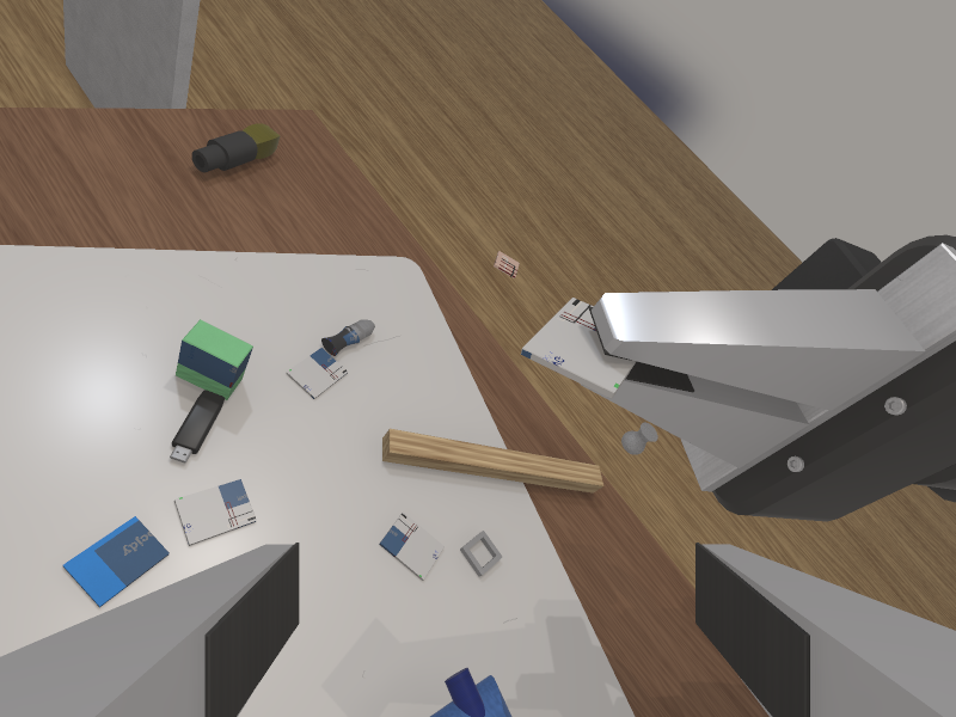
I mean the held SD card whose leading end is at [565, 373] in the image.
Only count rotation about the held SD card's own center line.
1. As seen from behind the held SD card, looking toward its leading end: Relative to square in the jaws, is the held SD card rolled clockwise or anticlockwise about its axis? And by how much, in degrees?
Clockwise, 18 degrees
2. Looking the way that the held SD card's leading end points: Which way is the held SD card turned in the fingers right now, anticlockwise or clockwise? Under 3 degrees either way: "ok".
Clockwise
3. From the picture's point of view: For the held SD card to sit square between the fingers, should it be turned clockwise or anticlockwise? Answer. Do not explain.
Clockwise
